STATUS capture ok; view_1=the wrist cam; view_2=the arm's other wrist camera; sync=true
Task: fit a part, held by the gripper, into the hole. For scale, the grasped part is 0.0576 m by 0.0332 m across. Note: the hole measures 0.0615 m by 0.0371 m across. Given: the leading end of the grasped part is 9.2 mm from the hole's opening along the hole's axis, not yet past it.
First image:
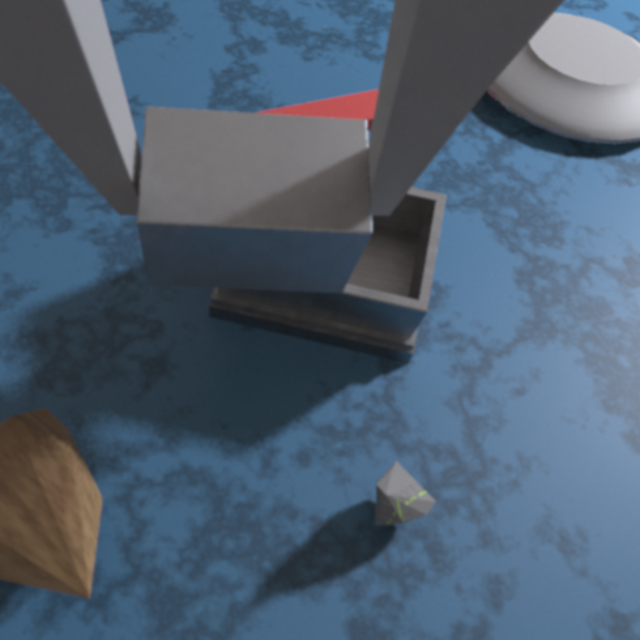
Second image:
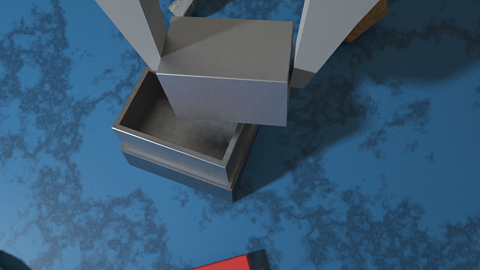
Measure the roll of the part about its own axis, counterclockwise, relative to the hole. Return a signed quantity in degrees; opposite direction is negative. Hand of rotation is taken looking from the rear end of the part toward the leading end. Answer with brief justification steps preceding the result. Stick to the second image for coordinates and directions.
Across its leading end, its midline runs from (183, 91) to (289, 98)
Matched to the hole, that would run from (187, 81) to (286, 109)
So it's rolled about 13° counterclockwise
Answer: 13
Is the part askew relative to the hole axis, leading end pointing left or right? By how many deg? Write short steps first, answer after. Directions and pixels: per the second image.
Leading end at (235, 95)
30 mm back along its center line: (228, 61)
If it were straight, that would be at (232, 63)
The difference has a component of 2.8 px left
At about 2.13 px/mm, that's 2.8 / 2.13 = 1.3 mm
Its rear end leans asin(1.3 / 30) = 2° that way, so its leading end points right
Answer: right, 2°
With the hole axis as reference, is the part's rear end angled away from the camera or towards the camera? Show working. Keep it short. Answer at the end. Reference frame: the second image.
If it were straight, the part would be seen about 30° from end-on
It's seen about 32° from end-on
Its rear end leans 32 - 30 = 2° away from the camera, so its leading end points towards the camera
Answer: away
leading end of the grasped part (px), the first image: (247, 239)
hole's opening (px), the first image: (334, 227)
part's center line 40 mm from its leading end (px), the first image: (257, 169)
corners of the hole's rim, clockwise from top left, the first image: (256, 159), (436, 200), (419, 300), (228, 256)
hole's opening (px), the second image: (183, 113)
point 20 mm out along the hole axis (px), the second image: (176, 95)
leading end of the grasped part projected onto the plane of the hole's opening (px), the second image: (236, 103)
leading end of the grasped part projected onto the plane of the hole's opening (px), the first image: (247, 252)
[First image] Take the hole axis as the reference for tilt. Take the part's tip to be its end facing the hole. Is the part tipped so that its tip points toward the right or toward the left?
Its tip points toward the left.
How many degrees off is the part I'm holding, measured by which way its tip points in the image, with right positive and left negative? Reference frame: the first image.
-4°
